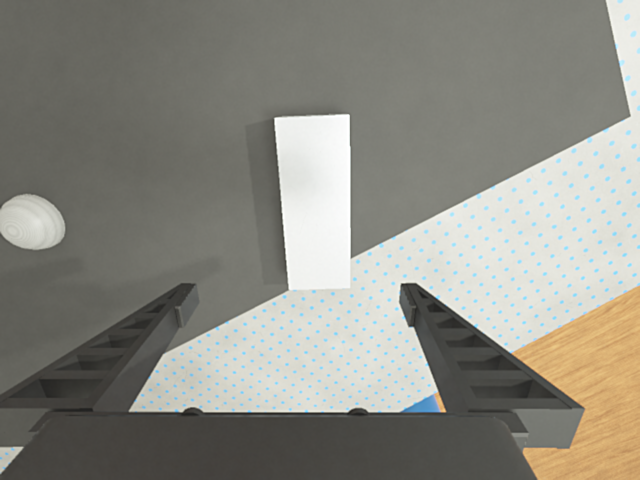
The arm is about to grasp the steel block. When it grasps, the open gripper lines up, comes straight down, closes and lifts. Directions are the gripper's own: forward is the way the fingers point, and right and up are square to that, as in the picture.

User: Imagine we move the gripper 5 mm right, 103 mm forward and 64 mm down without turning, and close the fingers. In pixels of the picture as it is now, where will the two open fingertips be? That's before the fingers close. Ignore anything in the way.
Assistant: (264, 294) and (370, 294)

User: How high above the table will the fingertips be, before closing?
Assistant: 12 mm

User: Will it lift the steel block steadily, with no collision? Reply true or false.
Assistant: false

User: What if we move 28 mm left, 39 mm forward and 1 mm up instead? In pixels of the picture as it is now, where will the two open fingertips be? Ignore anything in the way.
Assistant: (169, 250) and (326, 249)

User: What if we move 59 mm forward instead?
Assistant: (234, 238) and (377, 237)

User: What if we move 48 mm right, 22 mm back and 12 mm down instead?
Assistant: (318, 355) and (548, 355)

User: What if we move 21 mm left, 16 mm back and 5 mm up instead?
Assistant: (121, 305) and (349, 304)
